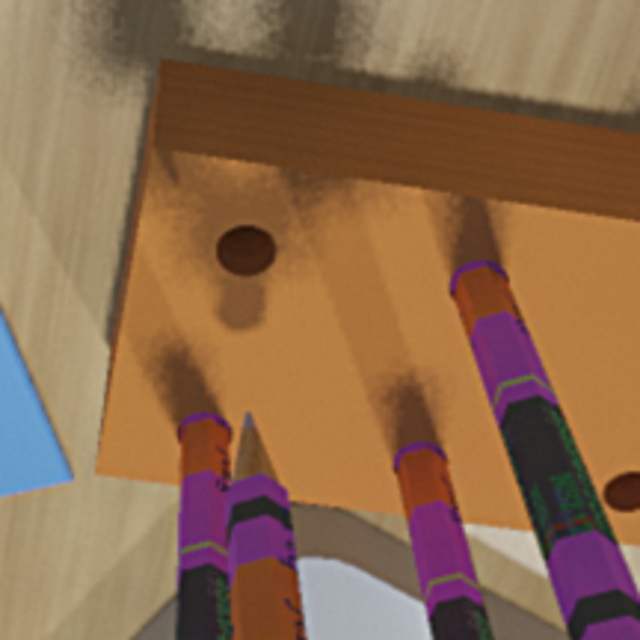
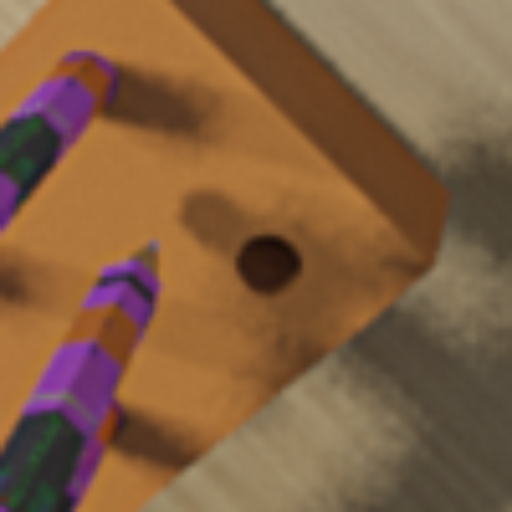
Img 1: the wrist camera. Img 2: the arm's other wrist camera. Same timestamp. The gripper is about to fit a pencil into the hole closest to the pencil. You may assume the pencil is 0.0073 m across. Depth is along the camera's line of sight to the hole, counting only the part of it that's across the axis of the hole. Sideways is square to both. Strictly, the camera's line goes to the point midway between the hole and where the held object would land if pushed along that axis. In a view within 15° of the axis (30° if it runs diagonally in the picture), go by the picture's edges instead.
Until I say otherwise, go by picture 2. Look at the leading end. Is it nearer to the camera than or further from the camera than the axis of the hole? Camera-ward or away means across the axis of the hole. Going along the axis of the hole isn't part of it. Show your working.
Picture 2: leading end at (154,243), hole at (269,265)
Picture 1: leading end at (248,413), hole at (246,251)
Let g be the gap along the axis, d the offset away from picture 2's camera, and s the offset to the right in picture 2
s ≈ -12.8 mm
In picture 2 it looks 2.6 mm out along the axis: 0.38 g + 0.92 d + 0.07 s = 2.6
In picture 1 it looks 19.1 mm out along the axis: 0.57 g - 0.09 d - 0.82 s = 19.1
Solving: g = 14.7 mm, d = -2.3 mm
Final answer: Nearer
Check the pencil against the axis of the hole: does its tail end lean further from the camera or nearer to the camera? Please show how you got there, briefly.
Leading end at (154,243)
50 mm back along its center line: (42,454)
If it were straight, that would be at (40,435)
The difference has a component of 16.0 px further from the camera
At about 9.69 px/mm, that's 16.0 / 9.69 = 1.7 mm
Its tail end leans asin(1.7 / 50) = 2° that way, so its leading end points nearer to the camera
Final answer: Further
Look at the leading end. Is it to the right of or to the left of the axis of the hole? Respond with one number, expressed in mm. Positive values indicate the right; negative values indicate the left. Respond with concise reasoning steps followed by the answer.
Leading end at (154,243), hole at (269,265)
Gap along the axis ≈ 14.8 mm
Pushed straight in, it lands at (180,201)
Its miss has a component of 108.4 px to the left
Scale that way ≈ 8.48 px/mm
Offset = 108.4 / 8.48 = 12.8 mm
Final answer: -12.8
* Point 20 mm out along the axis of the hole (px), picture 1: (252,355)
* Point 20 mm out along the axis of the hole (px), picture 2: (241,329)
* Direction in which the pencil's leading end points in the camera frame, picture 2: [0.32, -0.41, 0.86]
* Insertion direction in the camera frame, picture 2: [0.32, -0.37, 0.87]
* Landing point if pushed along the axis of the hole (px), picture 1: (244,333)
